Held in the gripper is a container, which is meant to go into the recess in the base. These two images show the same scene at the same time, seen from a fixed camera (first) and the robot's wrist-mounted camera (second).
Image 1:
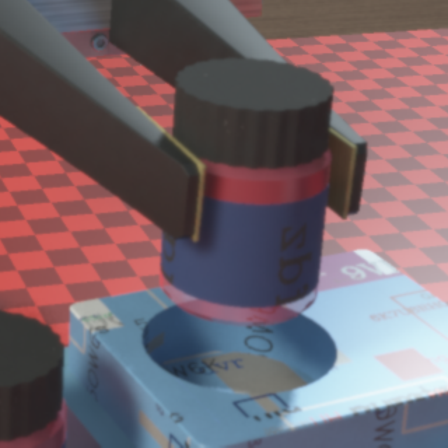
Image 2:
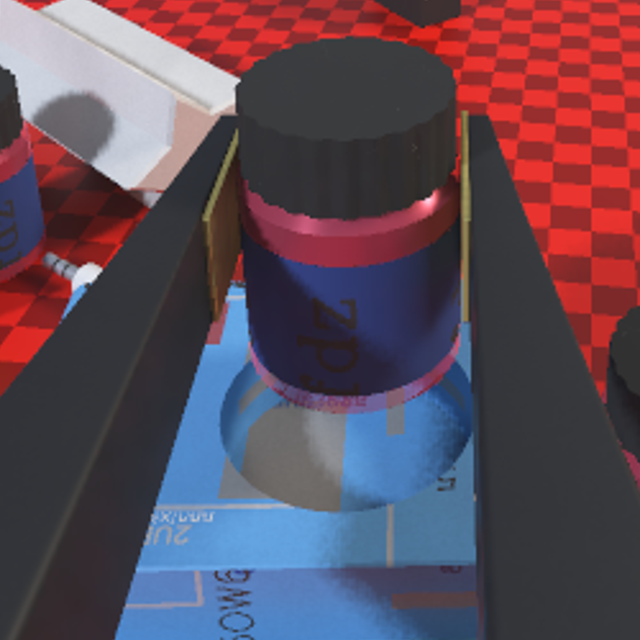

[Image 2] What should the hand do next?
It's lined up and straight, so slide it straight in.
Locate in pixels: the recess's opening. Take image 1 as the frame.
(239, 342)
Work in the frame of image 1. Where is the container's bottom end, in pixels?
(237, 292)
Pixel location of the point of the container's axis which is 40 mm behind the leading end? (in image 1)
(251, 113)
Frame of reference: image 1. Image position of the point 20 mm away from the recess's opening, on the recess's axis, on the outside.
(245, 257)
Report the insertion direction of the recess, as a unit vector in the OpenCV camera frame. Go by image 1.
[-0.02, 0.93, 0.36]
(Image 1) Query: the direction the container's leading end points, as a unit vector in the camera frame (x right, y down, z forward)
[-0.02, 0.94, 0.35]
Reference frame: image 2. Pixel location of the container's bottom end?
(356, 345)
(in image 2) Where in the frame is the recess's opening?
(348, 406)
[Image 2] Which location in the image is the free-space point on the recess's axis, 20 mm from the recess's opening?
(345, 307)
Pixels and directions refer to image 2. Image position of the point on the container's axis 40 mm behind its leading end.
(348, 123)
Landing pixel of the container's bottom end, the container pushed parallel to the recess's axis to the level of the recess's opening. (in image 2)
(358, 405)
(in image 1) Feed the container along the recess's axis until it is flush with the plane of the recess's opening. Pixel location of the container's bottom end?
(233, 344)
